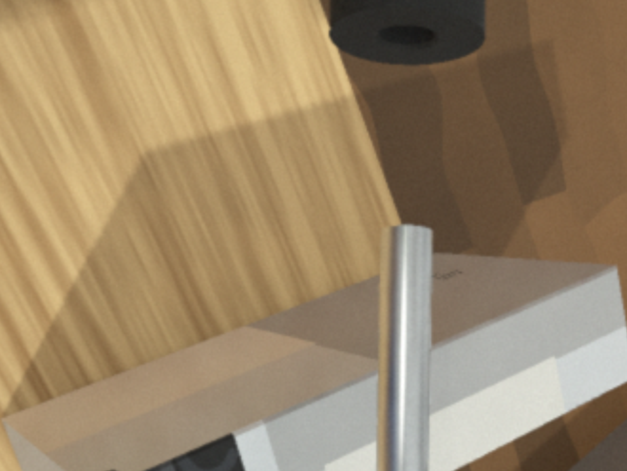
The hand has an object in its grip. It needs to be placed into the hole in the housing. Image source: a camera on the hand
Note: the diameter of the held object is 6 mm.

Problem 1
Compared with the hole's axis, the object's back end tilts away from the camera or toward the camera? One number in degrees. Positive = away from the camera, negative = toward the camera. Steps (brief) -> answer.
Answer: If it were straight, the object would be seen about 80° from end-on
It's seen about 76° from end-on
Its back end leans 80 - 76 = 4° toward the camera, so its tip points away from the camera
Answer: -4
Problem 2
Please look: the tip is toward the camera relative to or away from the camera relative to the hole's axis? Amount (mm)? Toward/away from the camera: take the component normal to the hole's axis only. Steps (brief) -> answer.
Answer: Tip at [406, 231], hole at [406, 38]
Gap along the axis ≈ 21.2 mm
Pushed straight in, it lands at [410, 48]
Its miss has a component of 10.6 px away from the camera
Scale that way ≈ 3.24 px/mm
Offset = 10.6 / 3.24 = 3.3 mm
Answer: away, 3.3 mm
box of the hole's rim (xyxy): [378, 27, 435, 48]
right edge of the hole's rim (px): [435, 38]
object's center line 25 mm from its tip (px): [402, 448]
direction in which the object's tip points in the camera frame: [0.02, -1.00, 0.07]
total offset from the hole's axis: 3.3 mm
